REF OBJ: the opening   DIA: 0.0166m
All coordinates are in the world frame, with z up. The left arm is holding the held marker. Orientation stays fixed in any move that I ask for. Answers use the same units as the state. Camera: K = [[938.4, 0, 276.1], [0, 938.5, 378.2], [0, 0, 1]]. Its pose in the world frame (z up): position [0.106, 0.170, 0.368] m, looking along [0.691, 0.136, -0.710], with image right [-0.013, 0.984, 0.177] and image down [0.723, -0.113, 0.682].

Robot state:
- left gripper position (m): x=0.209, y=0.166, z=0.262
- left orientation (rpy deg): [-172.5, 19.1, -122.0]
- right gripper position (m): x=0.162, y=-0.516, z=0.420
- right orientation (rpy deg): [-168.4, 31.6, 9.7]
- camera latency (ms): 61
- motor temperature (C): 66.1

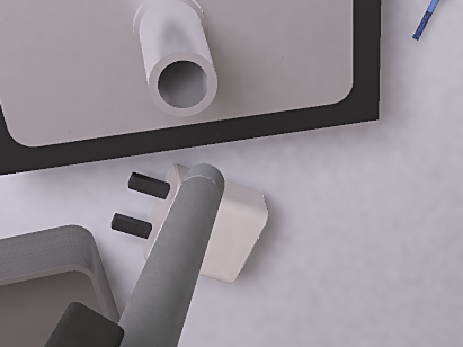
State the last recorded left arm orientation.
[-172.5, 19.1, -122.0]
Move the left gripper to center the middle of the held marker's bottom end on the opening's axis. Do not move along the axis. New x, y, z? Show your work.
Now at x=0.209, y=0.166, z=0.262
Move by x=0.003, y=0.001, z=0.000
x: 0.209 + 0.003 = 0.212
y: 0.166 + 0.001 = 0.167
z: 0.262 + 0.000 = 0.262
Final answer: x=0.212, y=0.167, z=0.262
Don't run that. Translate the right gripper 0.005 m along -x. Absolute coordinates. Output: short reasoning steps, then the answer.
Now at x=0.162, y=-0.516, z=0.420
Move by x=-0.005, y=0.000, z=0.000
x: 0.162 - 0.005 = 0.157
y: -0.516 + 0.000 = -0.516
z: 0.420 + 0.000 = 0.420
Final answer: x=0.157, y=-0.516, z=0.420
